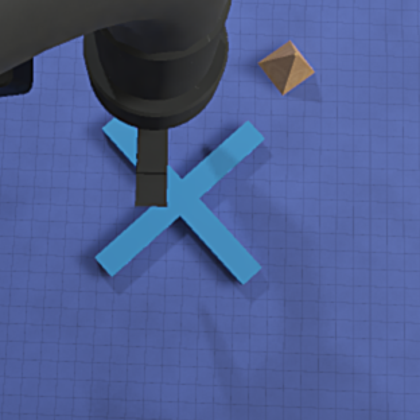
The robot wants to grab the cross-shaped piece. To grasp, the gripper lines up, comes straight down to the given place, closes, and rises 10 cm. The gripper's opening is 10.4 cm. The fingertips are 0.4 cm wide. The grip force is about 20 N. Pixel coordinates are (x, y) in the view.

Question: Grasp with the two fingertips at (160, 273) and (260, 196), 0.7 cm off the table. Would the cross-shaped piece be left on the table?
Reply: No
